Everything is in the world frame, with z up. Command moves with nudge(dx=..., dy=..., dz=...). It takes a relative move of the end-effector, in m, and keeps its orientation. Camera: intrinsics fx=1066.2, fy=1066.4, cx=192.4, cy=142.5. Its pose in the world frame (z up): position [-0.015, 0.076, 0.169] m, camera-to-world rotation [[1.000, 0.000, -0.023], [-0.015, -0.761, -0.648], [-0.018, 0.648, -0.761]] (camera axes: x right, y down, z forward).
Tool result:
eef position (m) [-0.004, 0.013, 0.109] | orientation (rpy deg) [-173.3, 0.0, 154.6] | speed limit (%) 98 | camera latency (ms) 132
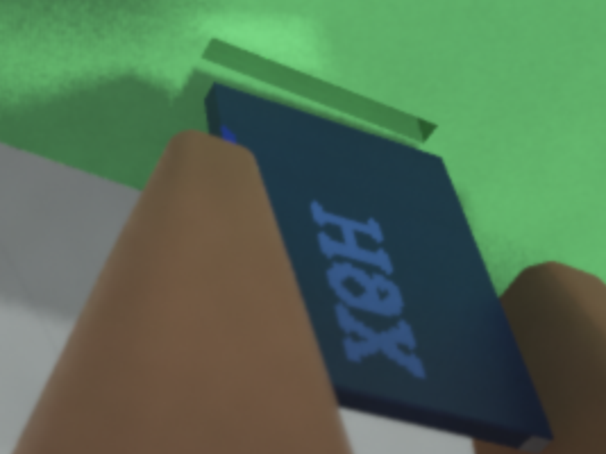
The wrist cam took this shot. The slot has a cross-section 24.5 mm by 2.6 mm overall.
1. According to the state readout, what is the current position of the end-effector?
[-0.004, 0.013, 0.109]
